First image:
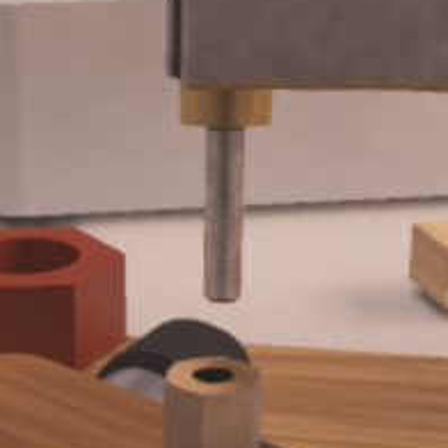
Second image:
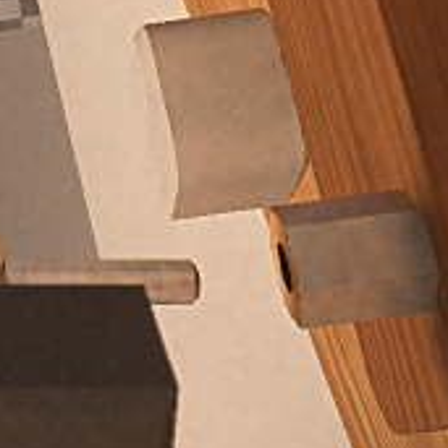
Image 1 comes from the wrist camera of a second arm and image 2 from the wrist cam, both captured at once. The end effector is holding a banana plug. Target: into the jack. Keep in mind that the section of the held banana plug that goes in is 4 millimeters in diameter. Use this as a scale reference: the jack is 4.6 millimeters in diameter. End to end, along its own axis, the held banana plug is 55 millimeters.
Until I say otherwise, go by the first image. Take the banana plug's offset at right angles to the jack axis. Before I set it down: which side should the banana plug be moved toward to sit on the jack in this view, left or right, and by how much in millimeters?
Left, 1 millimeter

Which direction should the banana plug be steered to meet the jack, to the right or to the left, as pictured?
It should be steered to the left.

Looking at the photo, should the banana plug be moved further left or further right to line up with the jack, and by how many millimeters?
Further left, 1 mm

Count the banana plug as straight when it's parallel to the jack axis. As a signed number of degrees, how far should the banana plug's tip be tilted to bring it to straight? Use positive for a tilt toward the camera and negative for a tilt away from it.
-10°
